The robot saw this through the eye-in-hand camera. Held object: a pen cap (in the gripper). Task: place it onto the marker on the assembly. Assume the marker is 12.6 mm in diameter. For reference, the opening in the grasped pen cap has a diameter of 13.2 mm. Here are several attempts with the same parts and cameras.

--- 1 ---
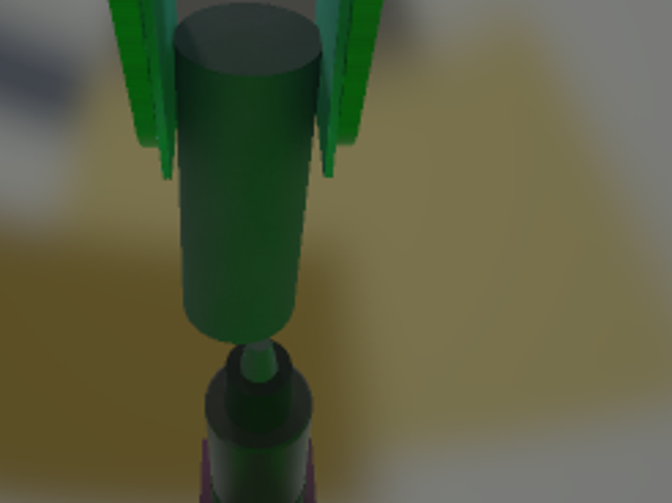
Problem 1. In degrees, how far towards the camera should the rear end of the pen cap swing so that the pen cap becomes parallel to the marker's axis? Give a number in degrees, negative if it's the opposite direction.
4.7

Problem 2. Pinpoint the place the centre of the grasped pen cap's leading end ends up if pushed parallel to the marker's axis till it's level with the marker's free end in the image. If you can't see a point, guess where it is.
(240, 370)

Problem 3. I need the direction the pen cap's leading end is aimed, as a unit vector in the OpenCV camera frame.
[-0.03, 0.78, 0.63]

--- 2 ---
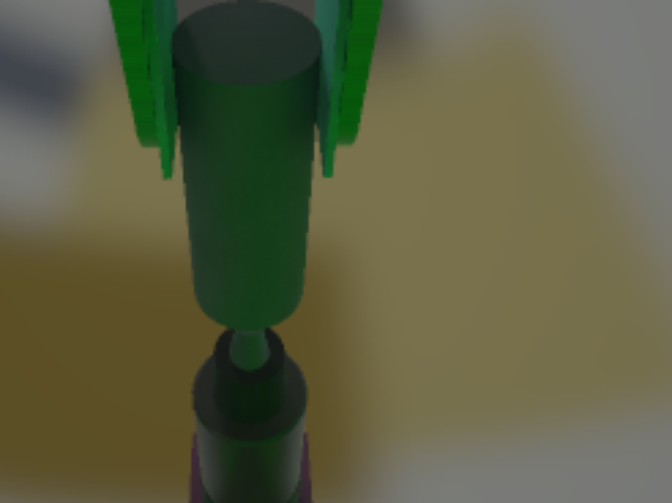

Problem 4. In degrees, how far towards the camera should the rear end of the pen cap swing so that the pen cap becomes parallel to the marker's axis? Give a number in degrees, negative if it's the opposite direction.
0.0

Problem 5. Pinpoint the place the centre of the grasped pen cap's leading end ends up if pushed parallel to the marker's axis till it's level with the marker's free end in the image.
(249, 325)

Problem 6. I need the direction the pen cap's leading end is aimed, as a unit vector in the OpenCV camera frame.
[0.01, 0.73, 0.69]

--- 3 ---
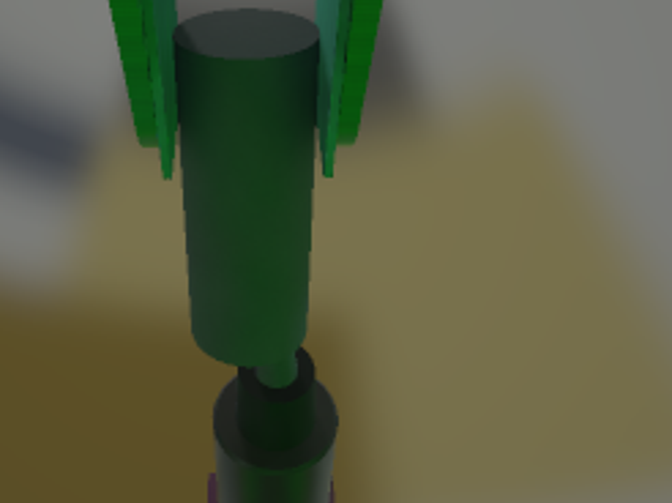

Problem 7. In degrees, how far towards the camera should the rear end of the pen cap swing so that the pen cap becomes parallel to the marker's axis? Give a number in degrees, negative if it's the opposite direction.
8.1

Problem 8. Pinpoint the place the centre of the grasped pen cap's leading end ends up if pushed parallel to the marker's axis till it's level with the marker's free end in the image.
(249, 345)

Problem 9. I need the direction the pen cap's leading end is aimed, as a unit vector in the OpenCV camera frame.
[0.01, 0.86, 0.50]

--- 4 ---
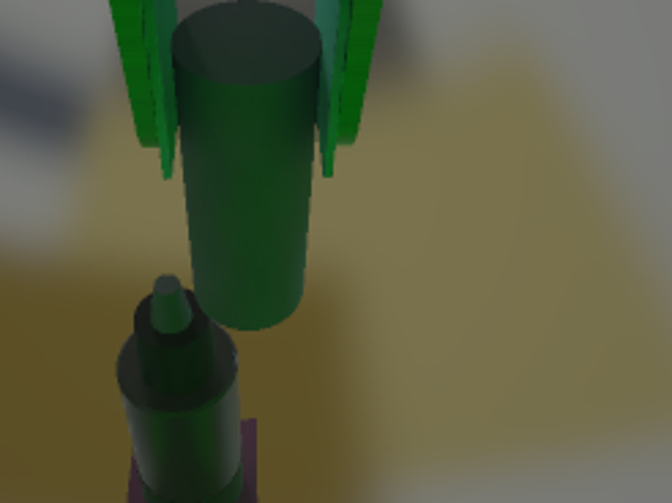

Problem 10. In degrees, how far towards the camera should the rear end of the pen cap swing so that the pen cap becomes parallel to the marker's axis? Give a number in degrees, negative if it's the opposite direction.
-2.1

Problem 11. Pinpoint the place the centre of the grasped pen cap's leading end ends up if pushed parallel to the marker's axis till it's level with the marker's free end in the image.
(248, 287)

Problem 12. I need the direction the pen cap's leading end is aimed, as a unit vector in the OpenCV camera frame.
[0.01, 0.73, 0.69]

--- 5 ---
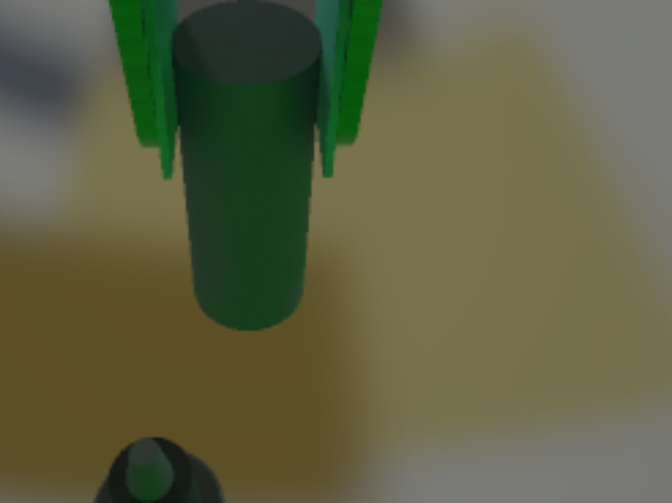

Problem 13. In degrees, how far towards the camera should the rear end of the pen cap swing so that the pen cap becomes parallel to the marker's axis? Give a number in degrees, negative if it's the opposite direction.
0.0

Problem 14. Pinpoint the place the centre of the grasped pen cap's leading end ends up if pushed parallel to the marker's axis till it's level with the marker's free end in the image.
(248, 313)

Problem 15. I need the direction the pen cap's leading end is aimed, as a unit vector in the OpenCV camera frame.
[0.01, 0.73, 0.69]

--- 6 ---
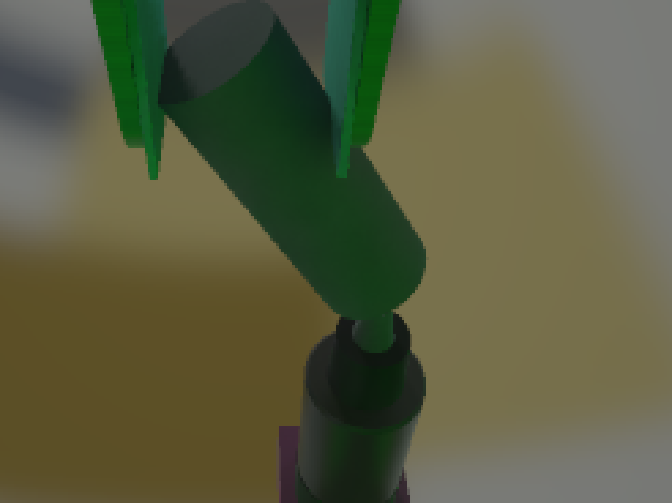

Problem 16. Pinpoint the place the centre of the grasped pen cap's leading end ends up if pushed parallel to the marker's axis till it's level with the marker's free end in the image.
(367, 305)

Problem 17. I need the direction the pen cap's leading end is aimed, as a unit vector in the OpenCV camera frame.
[0.51, 0.64, 0.57]

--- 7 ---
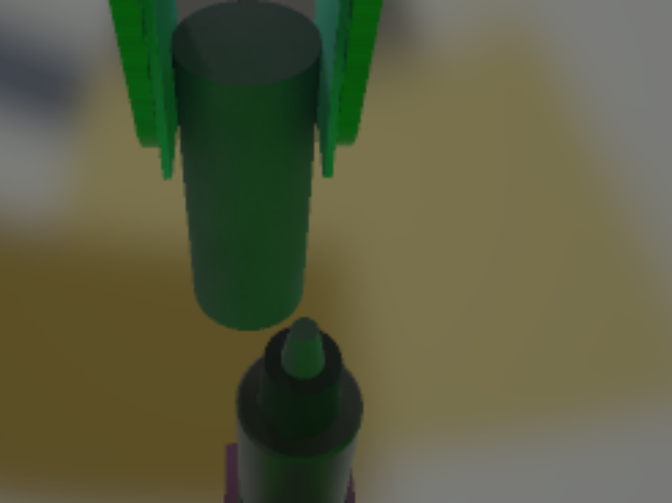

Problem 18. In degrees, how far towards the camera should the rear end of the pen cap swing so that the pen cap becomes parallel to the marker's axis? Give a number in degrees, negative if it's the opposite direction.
0.0

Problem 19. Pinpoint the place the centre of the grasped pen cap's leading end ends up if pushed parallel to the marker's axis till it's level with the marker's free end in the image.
(248, 288)

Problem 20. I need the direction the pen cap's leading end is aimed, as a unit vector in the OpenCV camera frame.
[0.01, 0.73, 0.69]

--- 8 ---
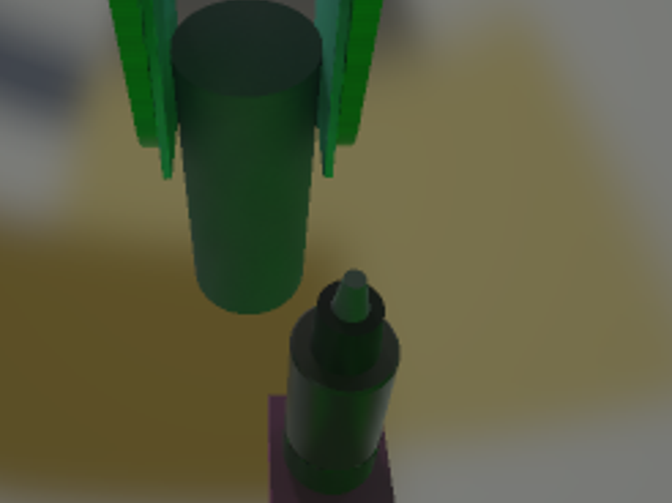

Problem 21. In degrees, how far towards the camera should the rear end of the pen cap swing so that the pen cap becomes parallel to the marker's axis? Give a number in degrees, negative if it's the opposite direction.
-5.1

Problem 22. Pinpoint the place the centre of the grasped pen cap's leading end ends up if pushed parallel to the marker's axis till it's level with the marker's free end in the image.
(249, 307)

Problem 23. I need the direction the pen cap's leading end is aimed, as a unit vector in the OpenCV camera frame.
[0.01, 0.66, 0.75]
